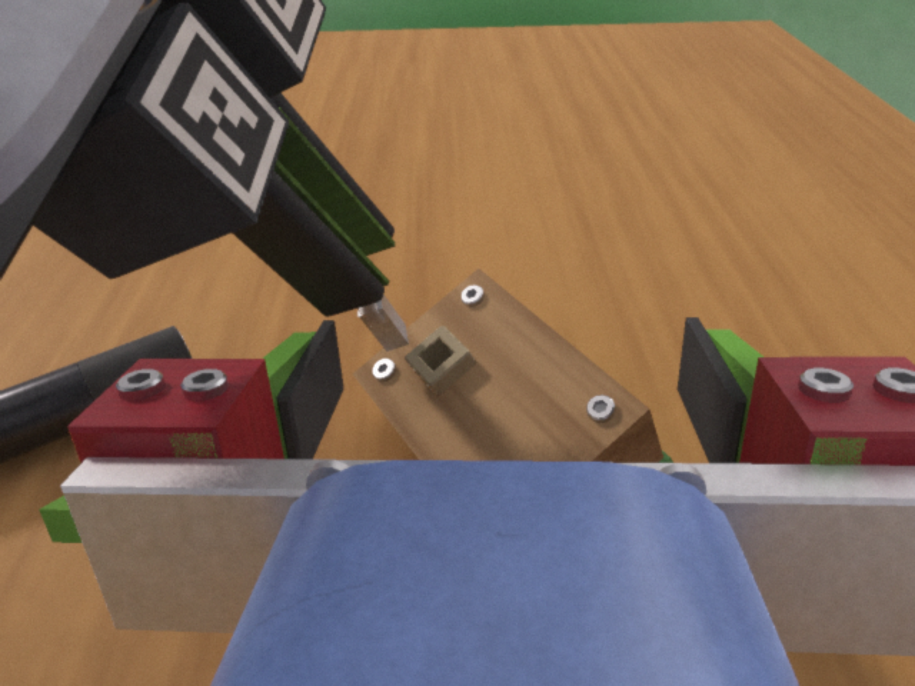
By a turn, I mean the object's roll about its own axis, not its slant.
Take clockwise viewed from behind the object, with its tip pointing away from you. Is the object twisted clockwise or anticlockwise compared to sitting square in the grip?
Anticlockwise

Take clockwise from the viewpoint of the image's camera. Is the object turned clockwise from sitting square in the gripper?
No

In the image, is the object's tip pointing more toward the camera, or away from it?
Away
